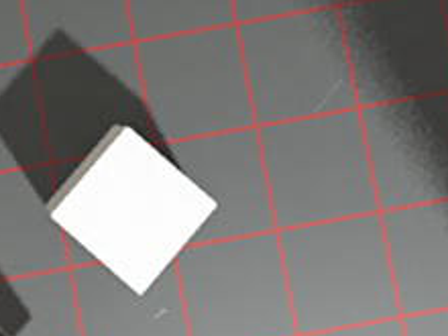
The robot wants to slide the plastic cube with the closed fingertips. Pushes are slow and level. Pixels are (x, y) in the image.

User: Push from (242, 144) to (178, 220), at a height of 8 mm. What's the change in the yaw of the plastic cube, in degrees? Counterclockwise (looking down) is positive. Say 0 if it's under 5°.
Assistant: -17
